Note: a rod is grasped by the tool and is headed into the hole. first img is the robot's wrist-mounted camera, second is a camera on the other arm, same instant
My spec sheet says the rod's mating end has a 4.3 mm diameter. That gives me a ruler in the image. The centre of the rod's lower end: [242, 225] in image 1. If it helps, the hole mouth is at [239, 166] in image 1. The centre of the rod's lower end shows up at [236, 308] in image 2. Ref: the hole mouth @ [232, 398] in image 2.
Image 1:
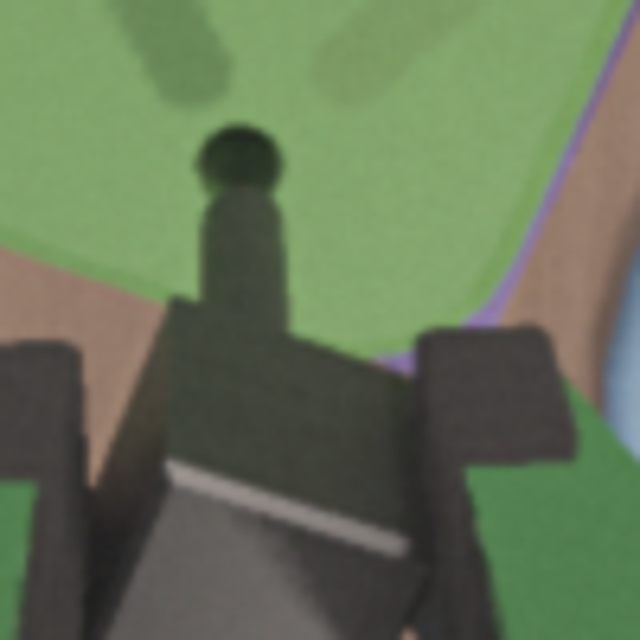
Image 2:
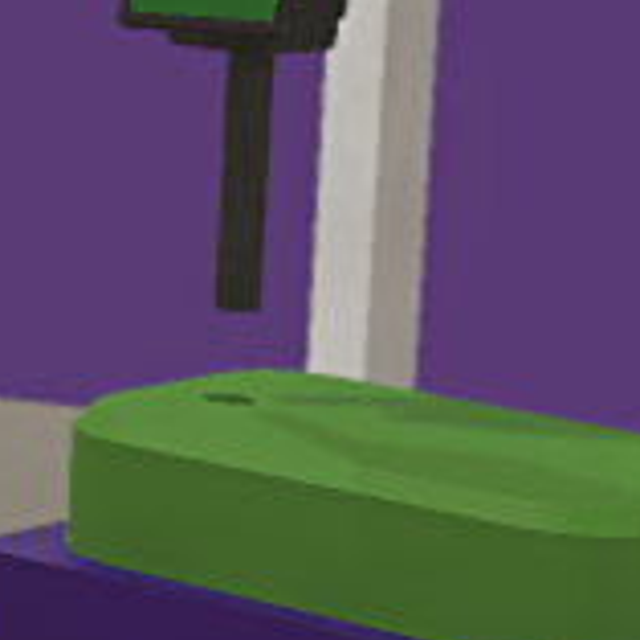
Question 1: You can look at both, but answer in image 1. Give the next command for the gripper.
It's lined up and straight, so slide it straight in.
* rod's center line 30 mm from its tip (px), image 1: [250, 514]
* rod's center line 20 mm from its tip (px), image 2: [249, 86]
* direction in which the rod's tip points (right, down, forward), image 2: [-0.05, 0.99, 0.12]
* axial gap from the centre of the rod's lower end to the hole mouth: 8.2 mm
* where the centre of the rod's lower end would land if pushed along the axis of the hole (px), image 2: [231, 398]
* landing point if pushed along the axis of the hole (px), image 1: [240, 167]
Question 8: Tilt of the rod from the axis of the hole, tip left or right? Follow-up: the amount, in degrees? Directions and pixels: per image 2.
0 degrees
